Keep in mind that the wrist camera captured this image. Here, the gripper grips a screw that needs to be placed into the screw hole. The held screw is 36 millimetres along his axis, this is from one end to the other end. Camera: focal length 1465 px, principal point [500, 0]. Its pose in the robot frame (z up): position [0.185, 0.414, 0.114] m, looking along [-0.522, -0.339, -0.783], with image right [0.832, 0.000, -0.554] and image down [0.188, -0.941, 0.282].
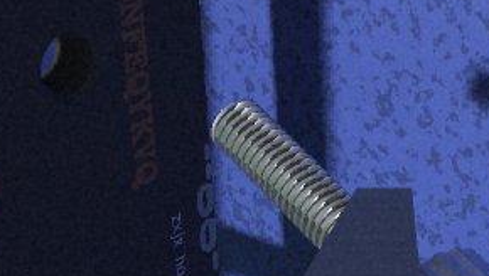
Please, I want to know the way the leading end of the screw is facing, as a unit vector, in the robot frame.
[-0.93, 0.30, -0.21]

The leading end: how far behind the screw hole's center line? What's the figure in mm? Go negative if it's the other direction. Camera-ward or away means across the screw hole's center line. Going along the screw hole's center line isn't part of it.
1

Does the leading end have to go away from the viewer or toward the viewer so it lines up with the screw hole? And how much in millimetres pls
1 mm toward

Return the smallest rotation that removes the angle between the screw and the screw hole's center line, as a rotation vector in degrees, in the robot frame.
[0, 12, 18]

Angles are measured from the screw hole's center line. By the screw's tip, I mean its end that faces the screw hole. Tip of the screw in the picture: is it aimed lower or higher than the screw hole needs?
higher

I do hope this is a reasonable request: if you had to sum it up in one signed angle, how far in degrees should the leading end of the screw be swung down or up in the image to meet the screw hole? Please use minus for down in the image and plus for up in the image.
-21°

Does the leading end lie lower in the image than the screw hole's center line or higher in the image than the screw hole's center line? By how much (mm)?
1 mm lower
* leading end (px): [234, 121]
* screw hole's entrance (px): [72, 65]
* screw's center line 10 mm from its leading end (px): [291, 178]
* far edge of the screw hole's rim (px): [95, 72]
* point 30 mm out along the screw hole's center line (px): [277, 129]
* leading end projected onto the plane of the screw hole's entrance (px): [76, 72]
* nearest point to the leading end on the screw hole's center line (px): [230, 114]
